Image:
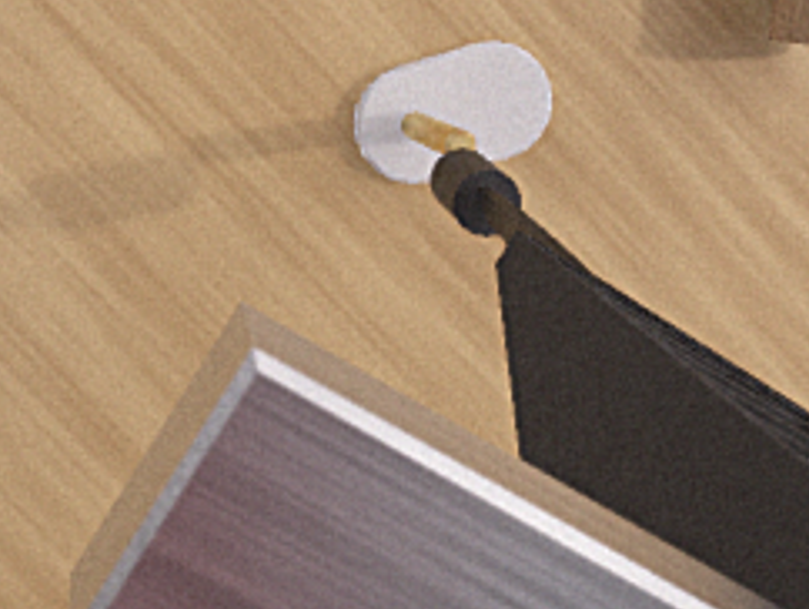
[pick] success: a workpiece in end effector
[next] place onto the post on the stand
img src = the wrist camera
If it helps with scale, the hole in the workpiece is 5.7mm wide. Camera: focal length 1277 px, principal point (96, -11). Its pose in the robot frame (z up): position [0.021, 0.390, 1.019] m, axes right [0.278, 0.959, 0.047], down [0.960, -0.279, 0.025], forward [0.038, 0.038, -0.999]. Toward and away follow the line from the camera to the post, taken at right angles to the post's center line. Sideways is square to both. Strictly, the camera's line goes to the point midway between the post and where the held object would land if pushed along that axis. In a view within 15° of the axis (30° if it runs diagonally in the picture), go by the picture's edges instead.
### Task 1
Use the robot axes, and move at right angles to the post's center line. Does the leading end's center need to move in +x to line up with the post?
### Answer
No

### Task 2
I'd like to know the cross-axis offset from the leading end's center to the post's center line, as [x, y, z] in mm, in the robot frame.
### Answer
[-4.6, 2.4, 0.0]

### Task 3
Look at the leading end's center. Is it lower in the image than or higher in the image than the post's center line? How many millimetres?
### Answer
5.0 mm lower

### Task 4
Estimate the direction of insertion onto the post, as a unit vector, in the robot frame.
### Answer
[0.00, 0.00, -1.00]

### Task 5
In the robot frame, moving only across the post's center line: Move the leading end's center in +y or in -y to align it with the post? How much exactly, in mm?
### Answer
2.4 mm +y

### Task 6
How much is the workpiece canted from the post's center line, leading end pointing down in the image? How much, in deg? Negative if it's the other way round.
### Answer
-5.9

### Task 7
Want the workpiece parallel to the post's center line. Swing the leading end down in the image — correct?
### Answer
Yes

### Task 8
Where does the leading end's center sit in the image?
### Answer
(461, 178)

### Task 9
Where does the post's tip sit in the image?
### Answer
(462, 146)

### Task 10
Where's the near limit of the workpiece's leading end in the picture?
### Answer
(432, 165)

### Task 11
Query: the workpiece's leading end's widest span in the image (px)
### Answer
65

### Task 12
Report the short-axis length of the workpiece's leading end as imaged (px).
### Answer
62

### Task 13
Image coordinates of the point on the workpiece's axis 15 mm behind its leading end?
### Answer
(488, 203)

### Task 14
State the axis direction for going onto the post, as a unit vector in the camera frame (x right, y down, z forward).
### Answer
[-0.05, -0.03, 1.00]

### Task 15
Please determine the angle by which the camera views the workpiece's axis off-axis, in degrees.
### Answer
21.4

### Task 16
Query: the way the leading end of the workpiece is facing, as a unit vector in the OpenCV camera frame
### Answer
[0.00, -0.11, 0.99]

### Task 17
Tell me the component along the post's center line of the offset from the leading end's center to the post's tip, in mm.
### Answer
2.6

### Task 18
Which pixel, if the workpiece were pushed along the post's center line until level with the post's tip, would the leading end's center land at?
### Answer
(456, 176)
